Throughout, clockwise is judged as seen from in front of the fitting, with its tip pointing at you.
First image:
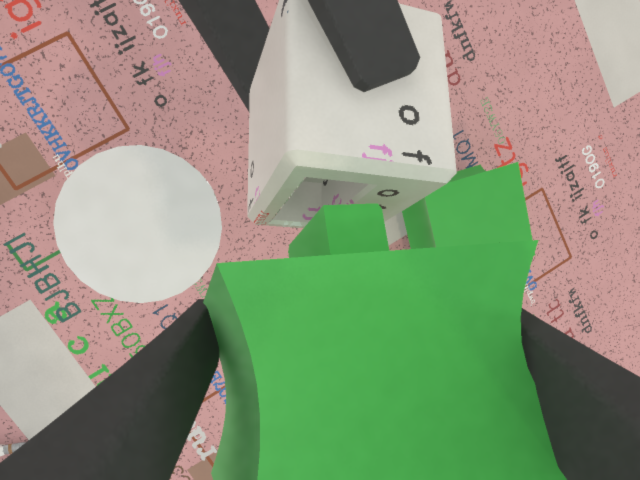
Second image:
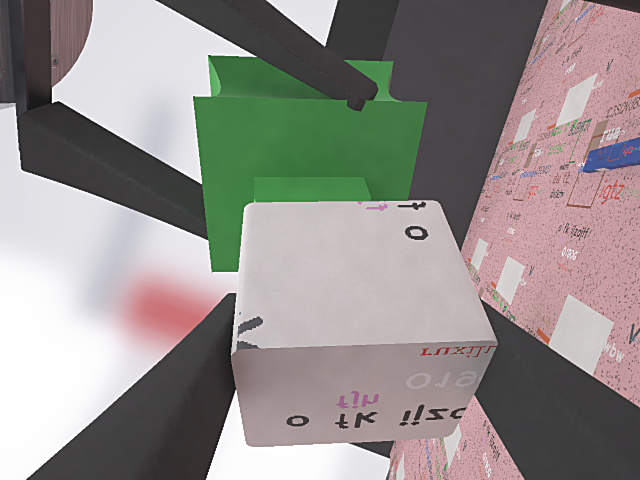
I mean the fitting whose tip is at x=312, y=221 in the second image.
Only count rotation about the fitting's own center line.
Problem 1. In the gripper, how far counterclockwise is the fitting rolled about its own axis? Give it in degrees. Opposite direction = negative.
17

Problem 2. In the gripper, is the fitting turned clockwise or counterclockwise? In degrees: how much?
counterclockwise, 17 degrees
